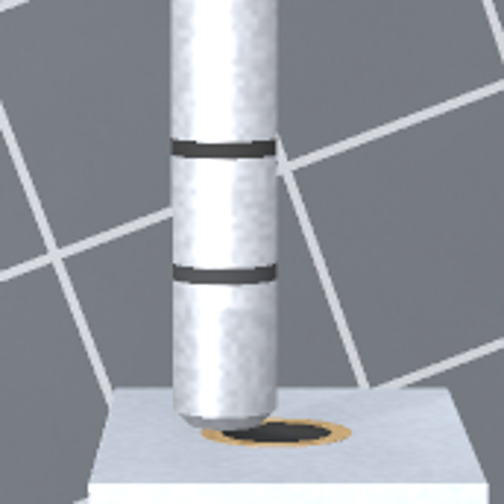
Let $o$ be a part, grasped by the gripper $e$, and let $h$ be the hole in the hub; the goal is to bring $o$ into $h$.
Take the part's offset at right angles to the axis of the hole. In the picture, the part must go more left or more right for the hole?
More right
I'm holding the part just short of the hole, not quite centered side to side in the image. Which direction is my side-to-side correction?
Rightward.
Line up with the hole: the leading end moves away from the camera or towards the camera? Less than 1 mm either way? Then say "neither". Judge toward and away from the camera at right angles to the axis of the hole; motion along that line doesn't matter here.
Away
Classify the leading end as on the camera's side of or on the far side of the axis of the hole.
Camera's side
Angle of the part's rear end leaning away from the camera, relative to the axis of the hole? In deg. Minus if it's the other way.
0
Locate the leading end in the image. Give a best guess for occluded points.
(224, 423)
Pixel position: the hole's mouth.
(276, 432)
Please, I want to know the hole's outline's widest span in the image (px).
111
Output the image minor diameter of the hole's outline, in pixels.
21
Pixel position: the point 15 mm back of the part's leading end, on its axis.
(224, 179)
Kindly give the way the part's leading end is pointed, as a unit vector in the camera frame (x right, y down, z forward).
[0.00, 0.97, 0.23]
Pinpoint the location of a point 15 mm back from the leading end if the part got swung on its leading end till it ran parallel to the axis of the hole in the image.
(224, 179)
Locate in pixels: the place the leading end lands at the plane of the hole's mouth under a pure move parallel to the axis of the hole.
(224, 444)
